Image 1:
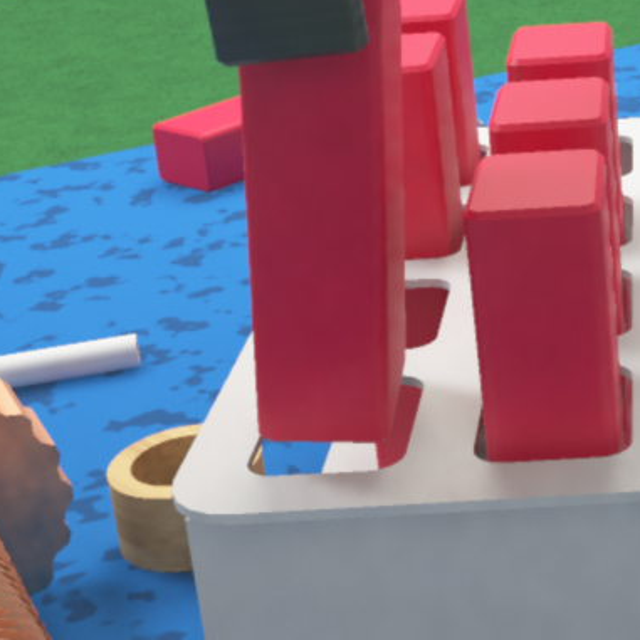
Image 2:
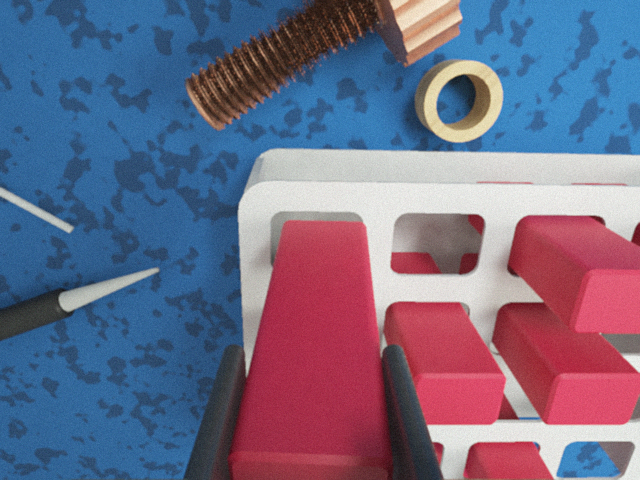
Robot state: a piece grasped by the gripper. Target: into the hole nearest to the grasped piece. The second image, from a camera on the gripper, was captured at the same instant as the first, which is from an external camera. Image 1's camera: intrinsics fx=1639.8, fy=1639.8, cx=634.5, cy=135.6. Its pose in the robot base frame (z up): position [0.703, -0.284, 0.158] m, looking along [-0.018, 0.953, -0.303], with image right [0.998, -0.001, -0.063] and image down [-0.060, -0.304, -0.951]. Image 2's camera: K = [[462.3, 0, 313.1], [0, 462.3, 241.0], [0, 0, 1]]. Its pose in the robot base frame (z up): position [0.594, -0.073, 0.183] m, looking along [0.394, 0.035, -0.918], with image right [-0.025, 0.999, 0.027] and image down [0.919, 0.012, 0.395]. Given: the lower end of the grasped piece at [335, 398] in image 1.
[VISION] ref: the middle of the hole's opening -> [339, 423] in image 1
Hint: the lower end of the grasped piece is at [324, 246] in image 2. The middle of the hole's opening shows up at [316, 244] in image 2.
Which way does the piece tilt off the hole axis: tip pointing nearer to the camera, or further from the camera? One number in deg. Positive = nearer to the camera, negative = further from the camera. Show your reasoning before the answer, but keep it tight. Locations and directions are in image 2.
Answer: If it were straight, the piece would be seen about 24° from end-on
It's seen about 30° from end-on
Its back end leans 30 - 24 = 6° further from the camera, so its tip points nearer to the camera
So: 6

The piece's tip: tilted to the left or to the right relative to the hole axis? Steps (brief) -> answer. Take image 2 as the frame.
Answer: Tip at [324, 246]
50 mm back along its center line: [317, 358]
If it were straight, that would be at [335, 339]
The difference has a component of 19.8 px to the left
At about 4.6 px/mm, that's 19.8 / 4.6 = 4.3 mm
Its back end leans asin(4.3 / 50) = 5° that way, so its tip points to the right
So: Right

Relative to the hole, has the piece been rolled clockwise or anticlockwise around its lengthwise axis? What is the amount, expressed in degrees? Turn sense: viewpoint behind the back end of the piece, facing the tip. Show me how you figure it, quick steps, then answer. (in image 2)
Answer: Across its tip, its midline runs from [286, 245] to [362, 247]
Matched to the hole, that would run from [286, 244] to [362, 247]
So it's rolled about 1° anticlockwise
So: Anticlockwise, 1°

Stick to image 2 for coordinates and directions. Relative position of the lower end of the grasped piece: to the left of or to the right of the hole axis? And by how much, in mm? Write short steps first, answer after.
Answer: Tip at [324, 246], hole at [316, 244]
Gap along the axis ≈ 2.9 mm
Pushed straight in, it lands at [323, 242]
Its miss has a component of 7.6 px to the right
Scale that way ≈ 3.12 px/mm
Offset = 7.6 / 3.12 = 2.4 mm
So: Right, 2.4 mm
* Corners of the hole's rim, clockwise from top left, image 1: [283, 382], [427, 374], [402, 468], [240, 477]
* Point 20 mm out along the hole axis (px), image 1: [323, 297]
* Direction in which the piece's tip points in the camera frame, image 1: [-0.04, 0.93, 0.37]
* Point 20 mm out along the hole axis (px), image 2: [318, 272]
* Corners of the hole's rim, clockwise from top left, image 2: [269, 210], [364, 211], [360, 276], [270, 275]
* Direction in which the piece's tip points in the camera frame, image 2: [0.05, -0.48, 0.87]
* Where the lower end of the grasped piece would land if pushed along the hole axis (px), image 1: [337, 415]
